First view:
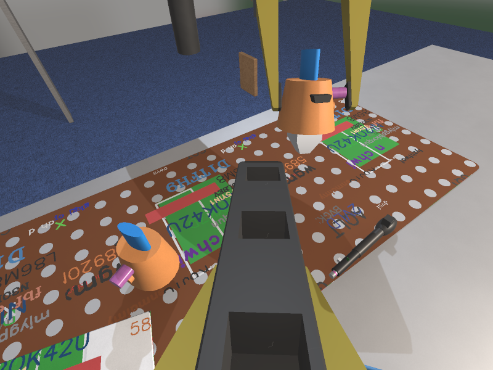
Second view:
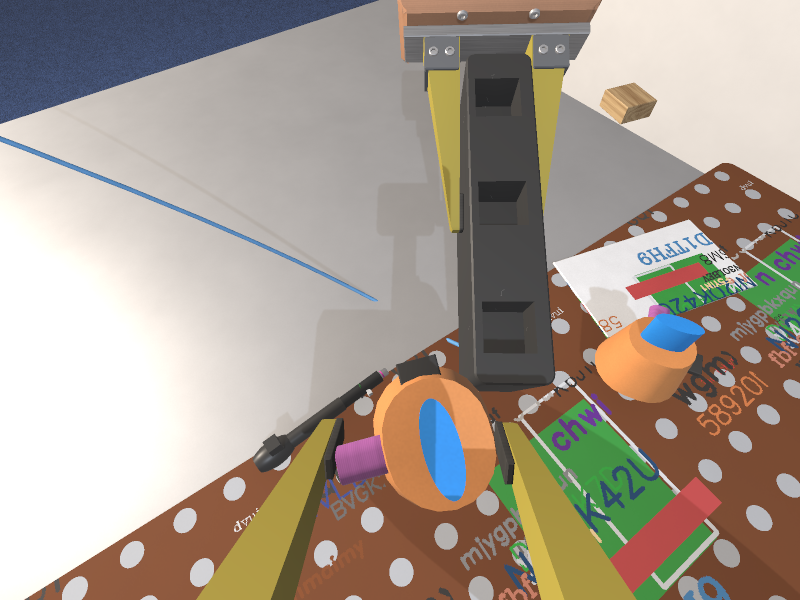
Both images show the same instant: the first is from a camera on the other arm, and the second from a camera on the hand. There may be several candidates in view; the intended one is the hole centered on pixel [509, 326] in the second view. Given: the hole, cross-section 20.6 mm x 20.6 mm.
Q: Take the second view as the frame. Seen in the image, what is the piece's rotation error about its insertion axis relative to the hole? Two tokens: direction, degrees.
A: anticlockwise 16

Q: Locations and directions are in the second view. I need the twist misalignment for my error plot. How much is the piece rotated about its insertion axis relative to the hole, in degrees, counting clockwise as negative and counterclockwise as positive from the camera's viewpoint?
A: 16°

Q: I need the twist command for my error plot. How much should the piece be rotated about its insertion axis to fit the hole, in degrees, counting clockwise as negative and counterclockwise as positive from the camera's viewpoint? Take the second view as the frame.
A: -16°

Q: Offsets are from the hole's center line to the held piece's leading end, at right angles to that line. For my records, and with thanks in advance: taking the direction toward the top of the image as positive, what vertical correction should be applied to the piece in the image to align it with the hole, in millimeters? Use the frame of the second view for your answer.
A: +38.9 mm

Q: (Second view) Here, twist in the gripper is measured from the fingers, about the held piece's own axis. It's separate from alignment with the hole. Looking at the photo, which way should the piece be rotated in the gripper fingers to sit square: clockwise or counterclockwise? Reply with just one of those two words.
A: clockwise

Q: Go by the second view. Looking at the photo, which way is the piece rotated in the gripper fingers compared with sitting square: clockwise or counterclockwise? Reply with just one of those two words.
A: counterclockwise

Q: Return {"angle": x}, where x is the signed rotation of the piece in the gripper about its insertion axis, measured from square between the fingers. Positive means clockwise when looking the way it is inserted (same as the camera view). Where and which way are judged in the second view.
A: {"angle": -16}

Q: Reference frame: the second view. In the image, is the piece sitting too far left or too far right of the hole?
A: Left
